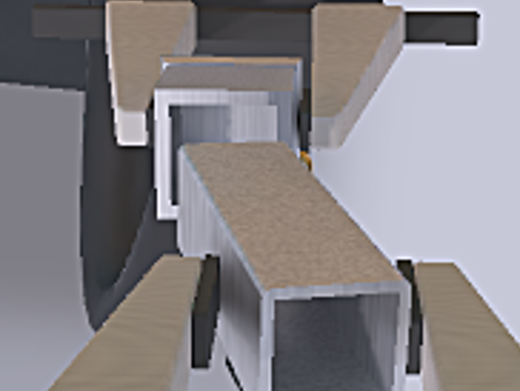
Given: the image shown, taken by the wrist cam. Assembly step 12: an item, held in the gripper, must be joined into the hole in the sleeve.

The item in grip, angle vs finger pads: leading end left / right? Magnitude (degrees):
16 degrees left
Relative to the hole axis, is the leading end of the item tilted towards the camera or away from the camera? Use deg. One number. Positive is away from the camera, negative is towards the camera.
+4
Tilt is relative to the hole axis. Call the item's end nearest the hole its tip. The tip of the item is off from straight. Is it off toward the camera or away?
away
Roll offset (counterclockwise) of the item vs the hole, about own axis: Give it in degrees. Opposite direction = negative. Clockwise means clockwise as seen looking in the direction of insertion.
-2
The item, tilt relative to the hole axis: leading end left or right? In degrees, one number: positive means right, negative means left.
-15
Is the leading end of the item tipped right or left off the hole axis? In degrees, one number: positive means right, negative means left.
-15
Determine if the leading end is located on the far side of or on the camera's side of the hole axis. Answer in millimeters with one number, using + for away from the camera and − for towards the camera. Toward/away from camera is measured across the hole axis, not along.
-0.9
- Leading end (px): (232, 195)
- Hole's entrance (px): (223, 156)
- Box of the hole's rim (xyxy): [169, 103, 277, 207]
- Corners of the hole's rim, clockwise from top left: (169, 103), (277, 105), (276, 207), (170, 205)
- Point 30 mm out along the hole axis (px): (210, 208)
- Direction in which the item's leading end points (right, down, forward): [-0.24, -0.30, 0.93]
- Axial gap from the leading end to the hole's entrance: 23.6 mm
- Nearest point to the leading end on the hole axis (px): (213, 195)
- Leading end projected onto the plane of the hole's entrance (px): (240, 155)
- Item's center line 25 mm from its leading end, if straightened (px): (222, 247)
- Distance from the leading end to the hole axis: 3.5 mm
